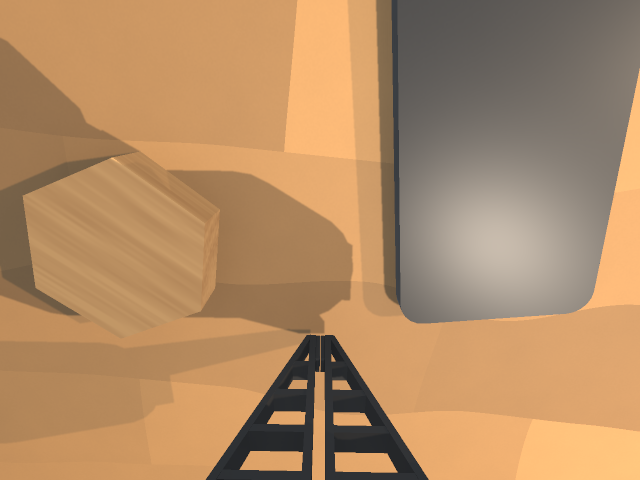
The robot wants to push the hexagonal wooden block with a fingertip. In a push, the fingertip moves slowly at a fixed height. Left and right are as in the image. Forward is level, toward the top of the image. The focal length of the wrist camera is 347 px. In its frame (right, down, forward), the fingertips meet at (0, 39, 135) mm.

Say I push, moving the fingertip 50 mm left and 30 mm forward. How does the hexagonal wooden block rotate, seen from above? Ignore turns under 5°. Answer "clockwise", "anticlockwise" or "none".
none
